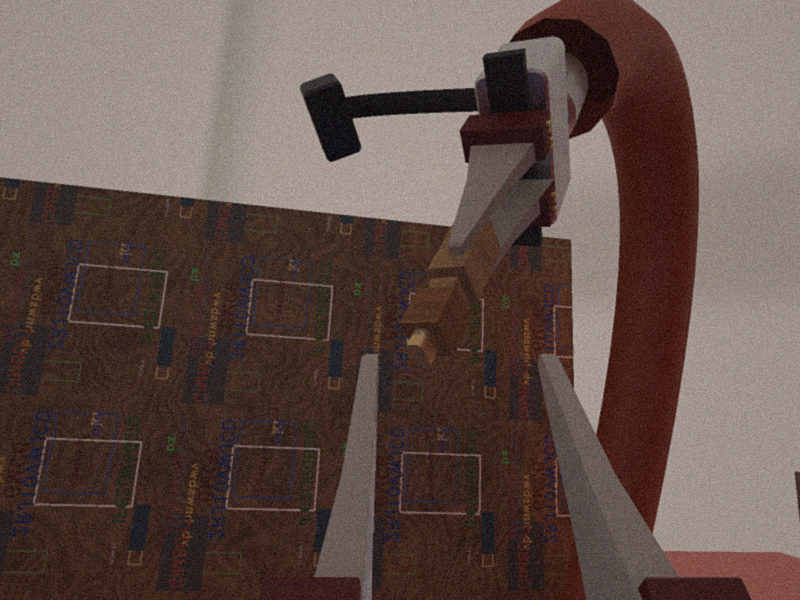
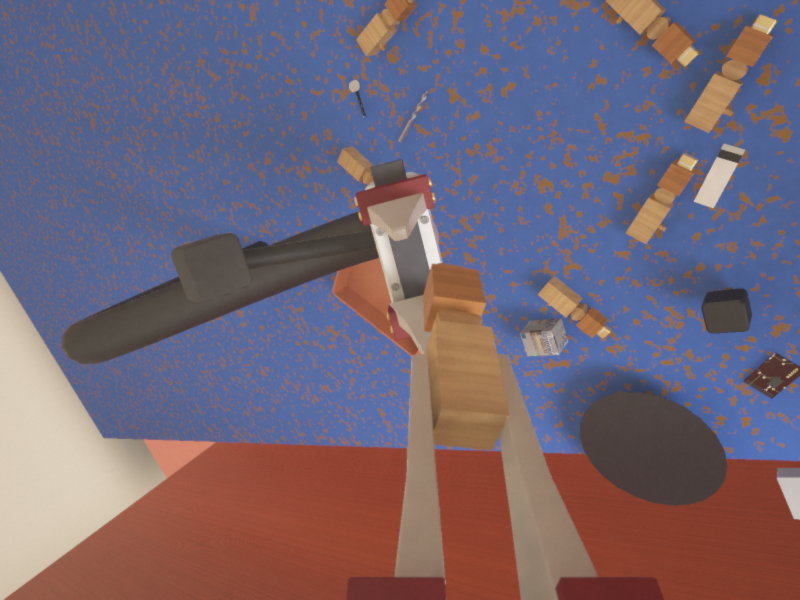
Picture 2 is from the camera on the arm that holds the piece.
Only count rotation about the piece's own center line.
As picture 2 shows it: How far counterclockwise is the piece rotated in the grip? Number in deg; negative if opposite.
-9.8
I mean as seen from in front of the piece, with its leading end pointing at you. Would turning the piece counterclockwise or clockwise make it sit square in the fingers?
clockwise
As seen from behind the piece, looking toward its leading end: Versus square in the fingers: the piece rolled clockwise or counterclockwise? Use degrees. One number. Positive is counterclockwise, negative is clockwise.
-9.8
